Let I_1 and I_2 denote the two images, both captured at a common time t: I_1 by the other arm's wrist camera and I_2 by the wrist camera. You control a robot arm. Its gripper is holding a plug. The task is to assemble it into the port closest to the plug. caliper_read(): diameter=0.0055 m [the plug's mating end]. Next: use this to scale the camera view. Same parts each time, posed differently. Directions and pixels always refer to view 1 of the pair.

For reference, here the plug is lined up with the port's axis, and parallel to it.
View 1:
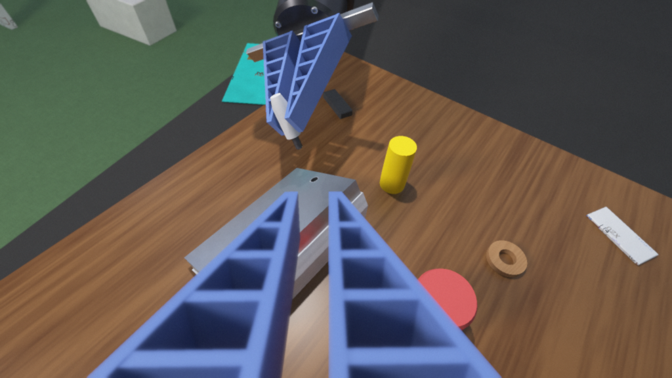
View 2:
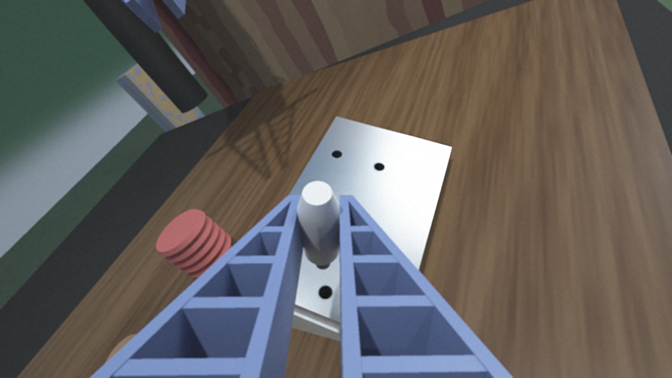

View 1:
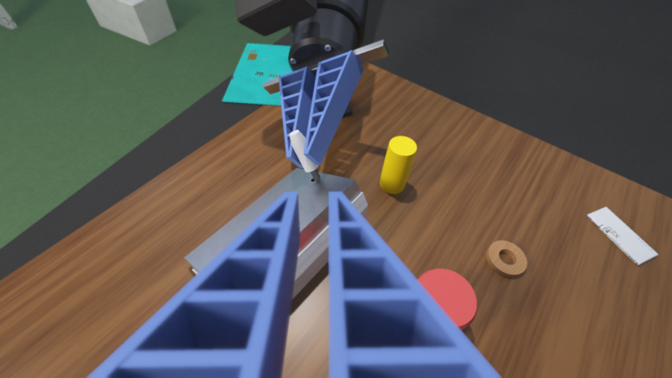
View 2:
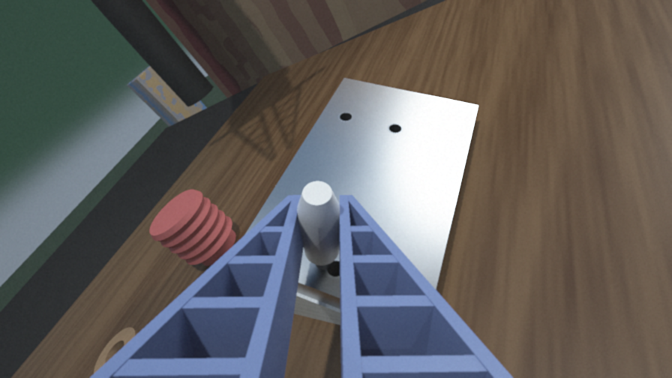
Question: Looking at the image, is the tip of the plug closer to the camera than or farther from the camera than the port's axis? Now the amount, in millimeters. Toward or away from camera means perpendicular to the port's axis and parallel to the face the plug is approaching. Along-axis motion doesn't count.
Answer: Closer, 3.9 mm

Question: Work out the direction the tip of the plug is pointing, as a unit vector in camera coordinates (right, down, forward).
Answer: [0.38, 0.78, 0.49]

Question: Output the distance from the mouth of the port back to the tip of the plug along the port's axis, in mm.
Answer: 1.0 mm

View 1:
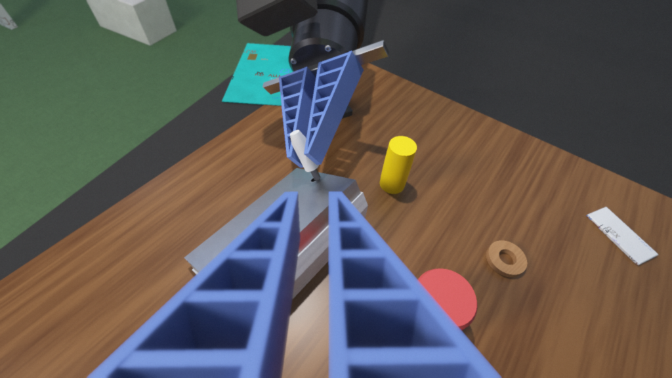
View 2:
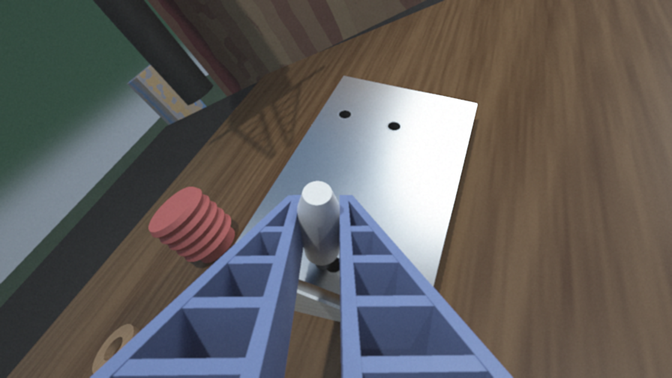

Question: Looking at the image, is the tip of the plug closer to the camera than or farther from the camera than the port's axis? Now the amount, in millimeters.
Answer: Closer, 2.5 mm

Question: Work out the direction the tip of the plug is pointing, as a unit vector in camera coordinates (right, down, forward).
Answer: [0.38, 0.78, 0.49]

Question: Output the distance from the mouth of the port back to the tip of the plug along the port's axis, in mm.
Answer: 0.5 mm

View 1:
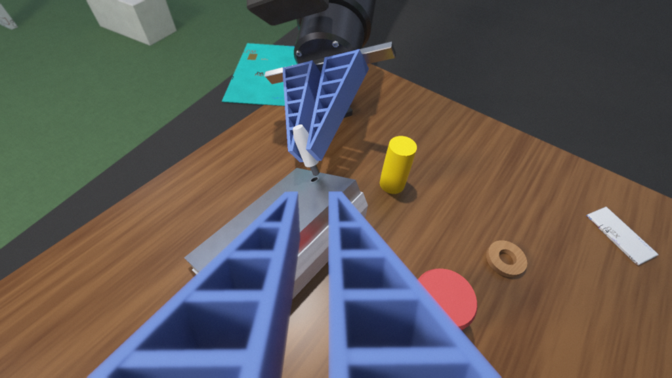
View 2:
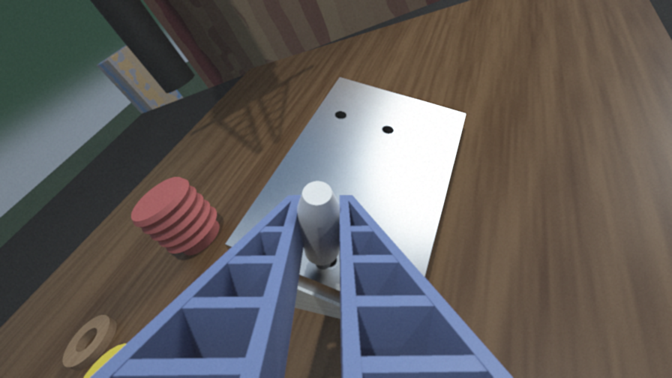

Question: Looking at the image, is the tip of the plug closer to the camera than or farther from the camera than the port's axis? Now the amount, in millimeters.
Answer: Farther, 0.9 mm

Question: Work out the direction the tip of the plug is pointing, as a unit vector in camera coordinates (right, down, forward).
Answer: [0.29, 0.79, 0.54]

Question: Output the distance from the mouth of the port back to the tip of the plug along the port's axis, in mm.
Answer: 2.8 mm
